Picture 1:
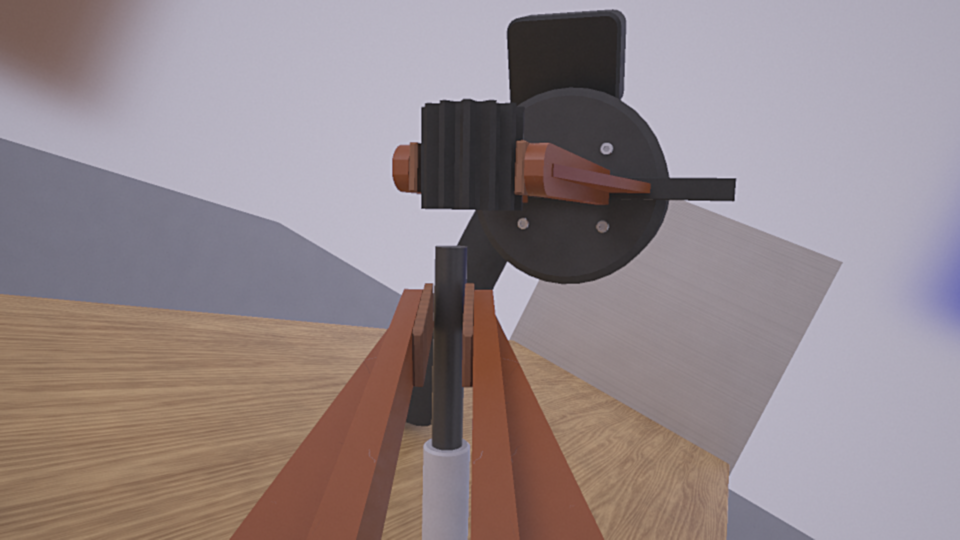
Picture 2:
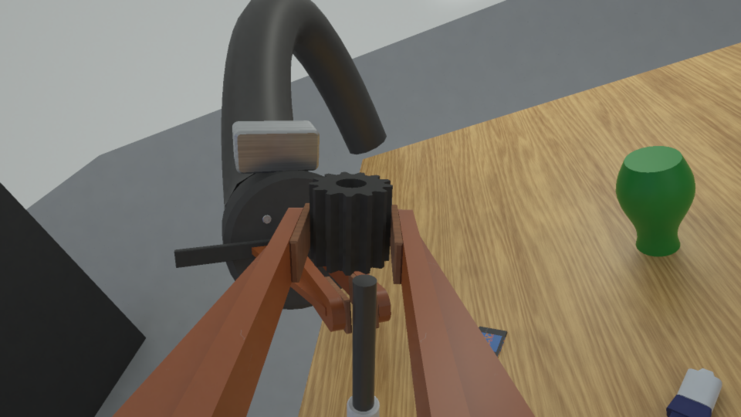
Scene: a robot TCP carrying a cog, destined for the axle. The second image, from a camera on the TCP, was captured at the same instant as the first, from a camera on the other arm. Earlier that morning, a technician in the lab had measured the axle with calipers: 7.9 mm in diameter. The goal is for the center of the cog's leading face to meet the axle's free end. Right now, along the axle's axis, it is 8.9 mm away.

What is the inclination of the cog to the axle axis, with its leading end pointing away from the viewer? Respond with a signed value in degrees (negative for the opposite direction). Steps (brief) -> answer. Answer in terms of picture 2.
If it were straight, the cog would be seen about 64° from end-on
It's seen about 63° from end-on
Its tail end leans 64 - 63 = 1° toward the viewer, so its leading end points away from the viewer
Answer: 1
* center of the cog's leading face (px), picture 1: (471, 209)
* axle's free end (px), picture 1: (451, 246)
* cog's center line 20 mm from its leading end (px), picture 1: (472, 124)
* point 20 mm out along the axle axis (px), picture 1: (453, 162)
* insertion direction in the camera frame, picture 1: [-0.03, 0.99, 0.11]
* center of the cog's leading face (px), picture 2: (350, 256)
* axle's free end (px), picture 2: (364, 280)
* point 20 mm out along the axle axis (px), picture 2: (365, 222)
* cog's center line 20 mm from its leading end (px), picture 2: (351, 195)
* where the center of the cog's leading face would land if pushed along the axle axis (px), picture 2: (350, 282)
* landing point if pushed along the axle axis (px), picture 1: (470, 247)
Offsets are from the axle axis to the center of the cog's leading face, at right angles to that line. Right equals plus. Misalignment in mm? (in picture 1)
4.7 mm
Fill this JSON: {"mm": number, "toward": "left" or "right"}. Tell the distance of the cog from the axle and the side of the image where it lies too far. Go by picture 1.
{"mm": 4.7, "toward": "right"}
